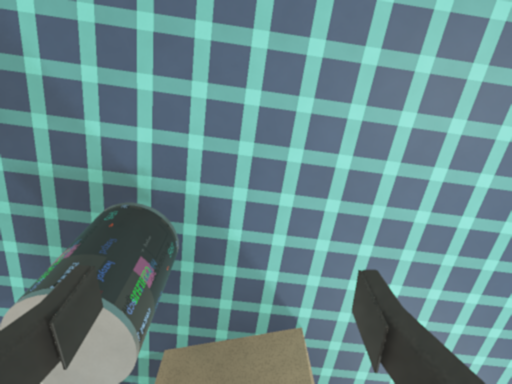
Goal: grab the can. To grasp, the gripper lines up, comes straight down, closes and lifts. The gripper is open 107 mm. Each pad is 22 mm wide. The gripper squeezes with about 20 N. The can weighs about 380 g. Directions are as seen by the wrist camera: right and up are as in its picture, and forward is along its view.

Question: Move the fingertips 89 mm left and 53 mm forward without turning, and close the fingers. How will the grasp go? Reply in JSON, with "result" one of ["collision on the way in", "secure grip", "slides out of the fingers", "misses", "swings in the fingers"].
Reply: {"result": "slides out of the fingers"}

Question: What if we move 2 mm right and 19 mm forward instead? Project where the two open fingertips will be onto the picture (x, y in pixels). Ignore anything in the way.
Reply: (123, 275) and (347, 278)

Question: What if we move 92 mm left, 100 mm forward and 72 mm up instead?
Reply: (37, 147) and (185, 150)
